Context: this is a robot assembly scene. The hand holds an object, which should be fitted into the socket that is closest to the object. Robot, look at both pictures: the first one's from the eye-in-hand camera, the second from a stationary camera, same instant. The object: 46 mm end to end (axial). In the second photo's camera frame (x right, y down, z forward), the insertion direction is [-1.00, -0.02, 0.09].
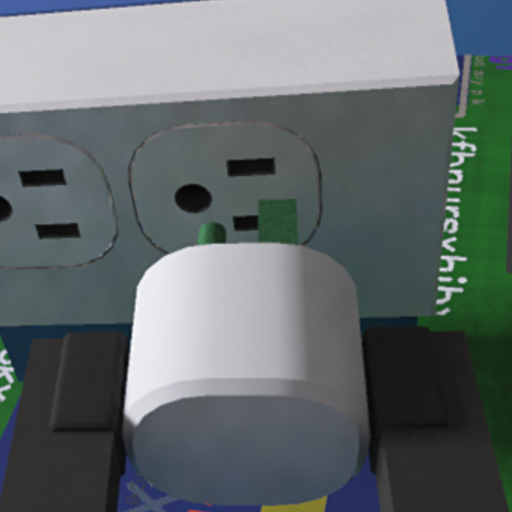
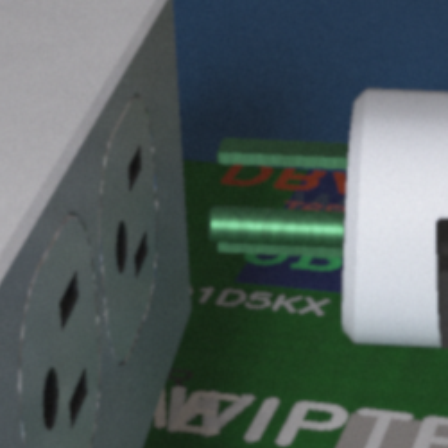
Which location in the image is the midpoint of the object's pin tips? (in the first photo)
x=246, y=229

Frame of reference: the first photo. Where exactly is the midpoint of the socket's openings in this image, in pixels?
x=225, y=197

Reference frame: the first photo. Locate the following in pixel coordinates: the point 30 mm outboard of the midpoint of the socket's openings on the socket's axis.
x=214, y=316

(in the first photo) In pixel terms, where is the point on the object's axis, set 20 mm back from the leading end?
x=245, y=316

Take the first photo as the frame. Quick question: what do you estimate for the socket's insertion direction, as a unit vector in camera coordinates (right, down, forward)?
[0.10, -0.74, 0.66]

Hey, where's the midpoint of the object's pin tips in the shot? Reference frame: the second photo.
x=214, y=207

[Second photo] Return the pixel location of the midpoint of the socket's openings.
x=130, y=227

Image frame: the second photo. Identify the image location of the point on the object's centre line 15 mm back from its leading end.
x=327, y=213

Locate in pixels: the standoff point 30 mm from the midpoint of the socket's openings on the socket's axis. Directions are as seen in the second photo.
x=358, y=232

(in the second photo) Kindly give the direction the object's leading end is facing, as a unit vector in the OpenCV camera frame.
[-1.00, -0.05, 0.04]

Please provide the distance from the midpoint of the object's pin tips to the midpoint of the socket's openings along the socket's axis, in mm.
10.5

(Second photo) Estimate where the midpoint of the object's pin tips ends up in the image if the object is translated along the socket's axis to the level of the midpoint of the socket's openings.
x=136, y=206

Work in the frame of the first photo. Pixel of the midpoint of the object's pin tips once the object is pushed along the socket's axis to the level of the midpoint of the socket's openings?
x=249, y=191

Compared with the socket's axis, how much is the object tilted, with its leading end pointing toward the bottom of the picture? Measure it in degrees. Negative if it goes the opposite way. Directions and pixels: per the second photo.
-1

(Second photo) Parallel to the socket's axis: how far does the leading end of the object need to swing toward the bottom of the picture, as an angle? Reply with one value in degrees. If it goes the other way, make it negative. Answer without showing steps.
1

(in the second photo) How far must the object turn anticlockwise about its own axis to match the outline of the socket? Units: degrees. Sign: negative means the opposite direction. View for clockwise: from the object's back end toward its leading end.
4

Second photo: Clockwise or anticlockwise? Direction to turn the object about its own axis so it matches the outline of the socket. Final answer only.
Anticlockwise

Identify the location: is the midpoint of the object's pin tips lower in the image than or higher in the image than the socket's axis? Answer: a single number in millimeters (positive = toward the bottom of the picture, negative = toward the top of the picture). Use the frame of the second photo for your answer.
-2.9

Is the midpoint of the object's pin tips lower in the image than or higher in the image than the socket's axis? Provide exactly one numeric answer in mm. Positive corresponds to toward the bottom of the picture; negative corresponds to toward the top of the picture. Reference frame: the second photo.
-2.9

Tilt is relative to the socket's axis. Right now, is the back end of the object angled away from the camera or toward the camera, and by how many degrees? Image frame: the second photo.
Away from the camera, 3 degrees

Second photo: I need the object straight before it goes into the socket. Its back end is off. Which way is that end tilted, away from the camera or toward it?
Away from the camera.

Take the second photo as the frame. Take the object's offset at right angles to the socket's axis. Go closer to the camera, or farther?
Closer.

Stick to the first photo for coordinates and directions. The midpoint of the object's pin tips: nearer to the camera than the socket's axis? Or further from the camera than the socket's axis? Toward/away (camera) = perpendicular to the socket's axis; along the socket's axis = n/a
Nearer

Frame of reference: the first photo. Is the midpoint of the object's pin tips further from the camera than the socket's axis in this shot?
No
